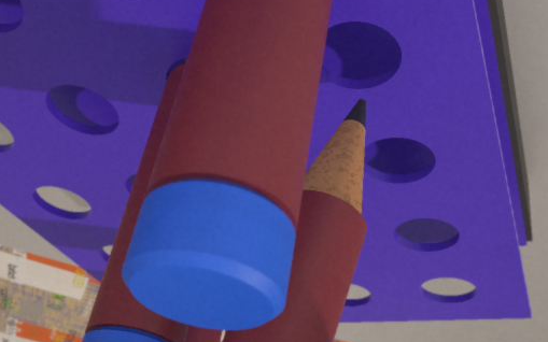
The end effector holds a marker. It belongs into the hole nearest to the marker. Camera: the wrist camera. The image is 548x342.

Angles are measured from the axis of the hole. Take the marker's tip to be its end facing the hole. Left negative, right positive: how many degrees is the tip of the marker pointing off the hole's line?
10°
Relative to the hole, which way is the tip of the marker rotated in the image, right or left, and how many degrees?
Right, 10 degrees
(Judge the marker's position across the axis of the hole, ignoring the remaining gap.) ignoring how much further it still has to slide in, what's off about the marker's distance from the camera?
it's too far
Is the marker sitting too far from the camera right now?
Yes
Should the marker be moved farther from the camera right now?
No
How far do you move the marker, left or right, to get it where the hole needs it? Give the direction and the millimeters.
2 mm left
